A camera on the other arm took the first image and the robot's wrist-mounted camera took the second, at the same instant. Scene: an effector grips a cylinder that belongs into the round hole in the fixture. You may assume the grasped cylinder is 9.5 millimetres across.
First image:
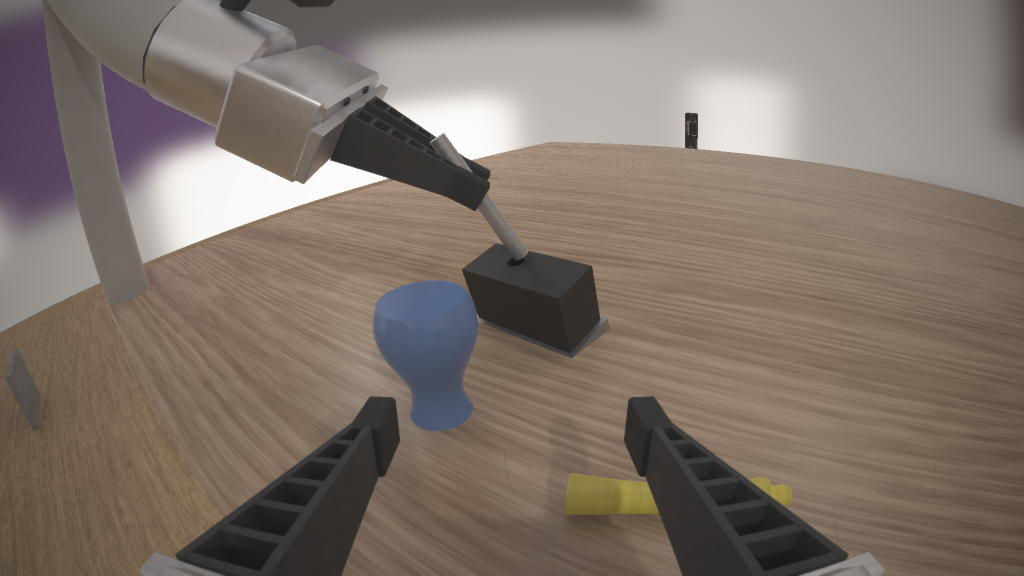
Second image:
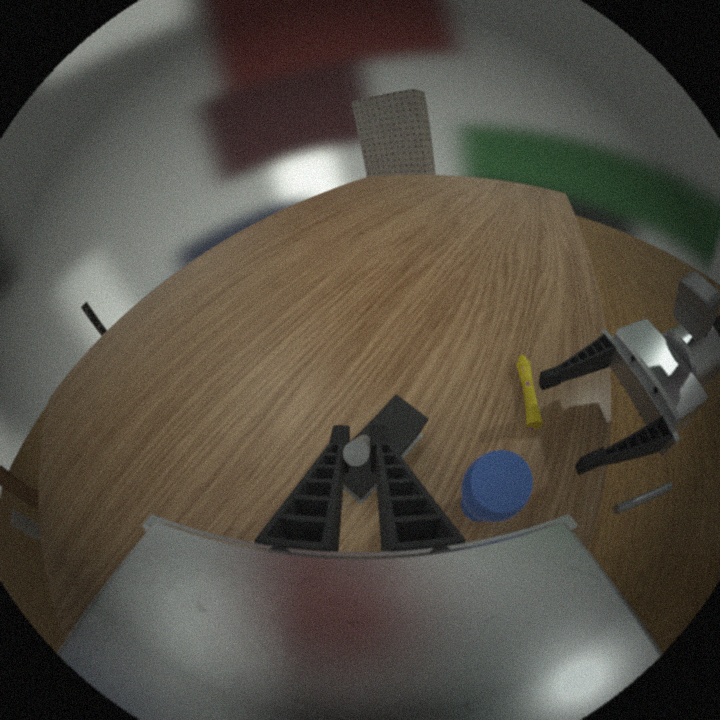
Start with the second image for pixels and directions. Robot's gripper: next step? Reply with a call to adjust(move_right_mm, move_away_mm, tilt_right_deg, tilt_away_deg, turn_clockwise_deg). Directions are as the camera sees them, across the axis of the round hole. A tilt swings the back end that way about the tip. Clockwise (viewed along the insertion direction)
adjust(3.4, -3.5, 1, 19, 0)
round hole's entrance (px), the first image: [515, 261]
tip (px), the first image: [521, 254]
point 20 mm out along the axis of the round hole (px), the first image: [507, 231]
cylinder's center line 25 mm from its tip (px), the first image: [497, 221]
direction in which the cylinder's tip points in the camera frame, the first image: [0.54, 0.71, 0.44]
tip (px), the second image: [363, 441]
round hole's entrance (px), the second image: [368, 447]
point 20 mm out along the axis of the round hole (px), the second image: [369, 439]
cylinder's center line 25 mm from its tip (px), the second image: [362, 443]
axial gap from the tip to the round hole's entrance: 1.7 mm
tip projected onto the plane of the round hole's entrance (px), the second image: [363, 442]
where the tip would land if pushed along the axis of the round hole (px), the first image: [521, 257]

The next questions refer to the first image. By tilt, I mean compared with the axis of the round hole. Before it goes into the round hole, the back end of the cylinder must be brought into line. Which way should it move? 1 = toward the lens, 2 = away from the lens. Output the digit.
1

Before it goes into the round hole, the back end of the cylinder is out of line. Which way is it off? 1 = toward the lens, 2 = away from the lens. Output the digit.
2
